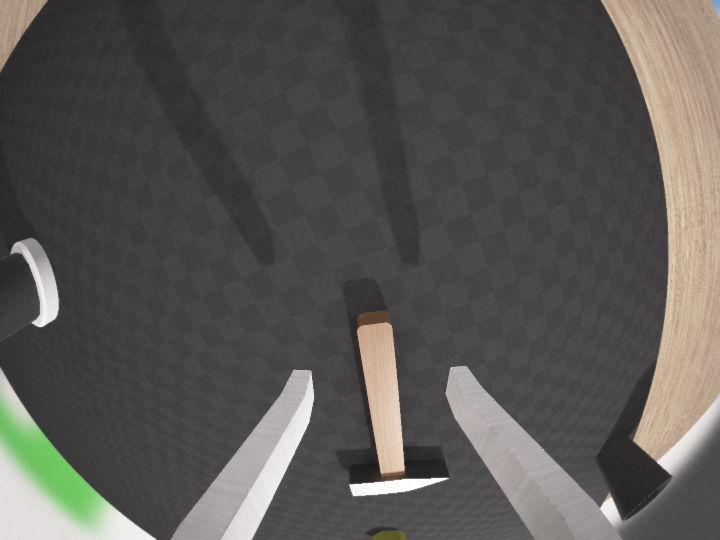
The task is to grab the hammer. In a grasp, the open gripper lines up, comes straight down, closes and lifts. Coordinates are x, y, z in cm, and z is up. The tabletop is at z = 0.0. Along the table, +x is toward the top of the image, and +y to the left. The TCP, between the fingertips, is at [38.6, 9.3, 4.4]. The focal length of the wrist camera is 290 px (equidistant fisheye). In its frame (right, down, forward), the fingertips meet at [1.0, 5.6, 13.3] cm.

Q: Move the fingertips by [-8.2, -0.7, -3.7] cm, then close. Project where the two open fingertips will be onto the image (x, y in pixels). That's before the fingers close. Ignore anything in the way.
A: [338, 435] and [427, 432]

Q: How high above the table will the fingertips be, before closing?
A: 0.7 cm

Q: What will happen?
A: It's held firmly, and lifts cleanly.

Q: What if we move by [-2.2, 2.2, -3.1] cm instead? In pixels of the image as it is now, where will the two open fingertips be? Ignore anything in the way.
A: [287, 379] and [395, 380]

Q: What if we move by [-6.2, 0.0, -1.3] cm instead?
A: [324, 443] and [427, 440]

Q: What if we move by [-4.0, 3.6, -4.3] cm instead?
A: [275, 387] and [371, 390]

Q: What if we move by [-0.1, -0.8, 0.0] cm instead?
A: [329, 387] and [462, 382]
